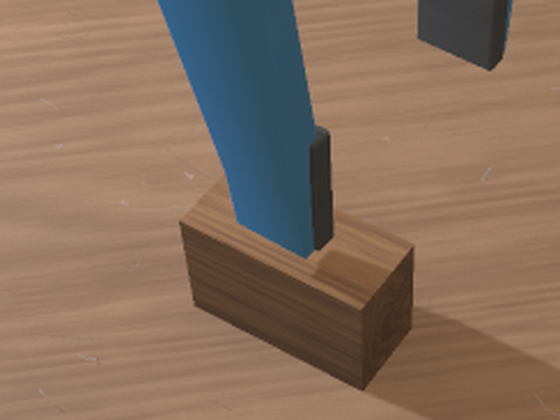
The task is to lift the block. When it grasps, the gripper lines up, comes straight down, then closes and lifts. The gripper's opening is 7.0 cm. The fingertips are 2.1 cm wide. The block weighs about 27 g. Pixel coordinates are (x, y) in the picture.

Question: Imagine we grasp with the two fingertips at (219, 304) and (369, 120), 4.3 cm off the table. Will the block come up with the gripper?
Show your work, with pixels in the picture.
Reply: Way in: clear.
Between the pads: nothing. They close 1.0 cm short of it.
Answer: No
